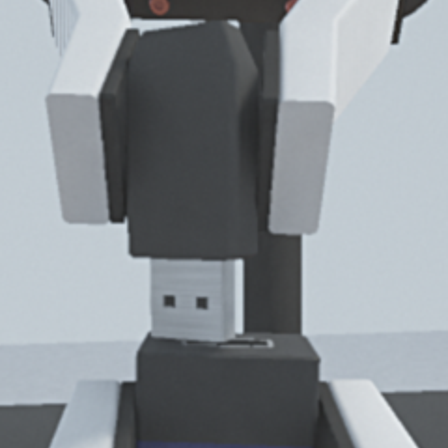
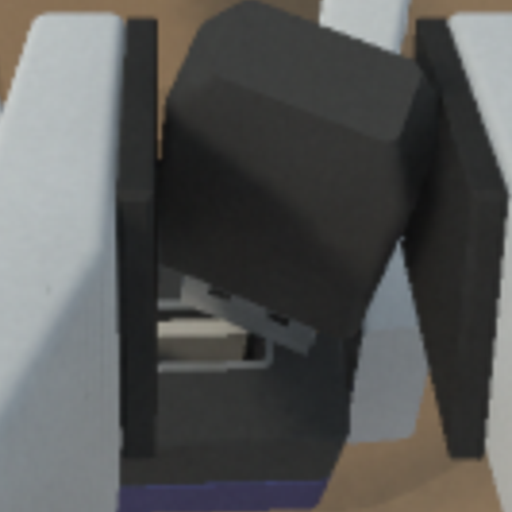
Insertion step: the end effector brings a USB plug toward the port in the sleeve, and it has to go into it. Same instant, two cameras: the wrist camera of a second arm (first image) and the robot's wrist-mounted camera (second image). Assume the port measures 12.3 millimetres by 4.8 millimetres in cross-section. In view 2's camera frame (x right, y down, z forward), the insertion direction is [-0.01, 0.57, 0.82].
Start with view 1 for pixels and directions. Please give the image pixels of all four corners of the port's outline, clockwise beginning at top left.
(187, 338), (267, 340), (269, 346), (185, 344)
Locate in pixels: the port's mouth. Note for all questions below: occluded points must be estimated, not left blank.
(227, 342)
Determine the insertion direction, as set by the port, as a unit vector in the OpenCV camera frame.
[-0.02, 0.98, 0.17]
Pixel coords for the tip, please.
(192, 338)
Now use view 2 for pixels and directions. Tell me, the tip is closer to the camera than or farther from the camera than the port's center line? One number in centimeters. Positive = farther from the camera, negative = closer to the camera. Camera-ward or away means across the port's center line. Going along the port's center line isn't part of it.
0.31
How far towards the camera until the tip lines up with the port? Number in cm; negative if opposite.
0.31
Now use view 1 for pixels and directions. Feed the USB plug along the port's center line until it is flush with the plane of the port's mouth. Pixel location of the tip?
(192, 344)
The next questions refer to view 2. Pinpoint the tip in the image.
(251, 306)
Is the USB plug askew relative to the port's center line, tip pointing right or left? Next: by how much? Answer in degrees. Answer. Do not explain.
2° left
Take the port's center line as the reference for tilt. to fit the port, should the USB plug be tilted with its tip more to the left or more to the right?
right
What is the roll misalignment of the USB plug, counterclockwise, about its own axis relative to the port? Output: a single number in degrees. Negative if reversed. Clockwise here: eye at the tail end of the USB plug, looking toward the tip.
-25
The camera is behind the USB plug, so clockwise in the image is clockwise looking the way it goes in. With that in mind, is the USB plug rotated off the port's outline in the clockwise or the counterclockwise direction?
It's rotated off in the clockwise direction.
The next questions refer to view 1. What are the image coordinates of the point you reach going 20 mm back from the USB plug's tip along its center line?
(191, 202)
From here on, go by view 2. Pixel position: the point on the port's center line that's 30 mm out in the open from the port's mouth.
(208, 193)
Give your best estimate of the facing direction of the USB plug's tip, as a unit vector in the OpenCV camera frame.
[-0.04, 0.57, 0.82]
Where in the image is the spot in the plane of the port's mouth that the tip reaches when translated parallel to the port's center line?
(251, 309)
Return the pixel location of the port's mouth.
(193, 335)
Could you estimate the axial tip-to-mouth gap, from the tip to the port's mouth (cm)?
0.09
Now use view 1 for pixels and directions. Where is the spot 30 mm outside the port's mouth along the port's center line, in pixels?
(233, 138)
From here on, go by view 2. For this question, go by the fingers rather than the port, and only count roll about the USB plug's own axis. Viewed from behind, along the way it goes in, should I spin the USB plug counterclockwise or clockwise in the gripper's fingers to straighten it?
counterclockwise
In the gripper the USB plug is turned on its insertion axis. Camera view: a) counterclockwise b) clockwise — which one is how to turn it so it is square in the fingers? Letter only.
a
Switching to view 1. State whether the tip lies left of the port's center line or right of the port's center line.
left
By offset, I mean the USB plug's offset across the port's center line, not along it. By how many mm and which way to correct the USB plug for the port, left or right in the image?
5.2 mm right
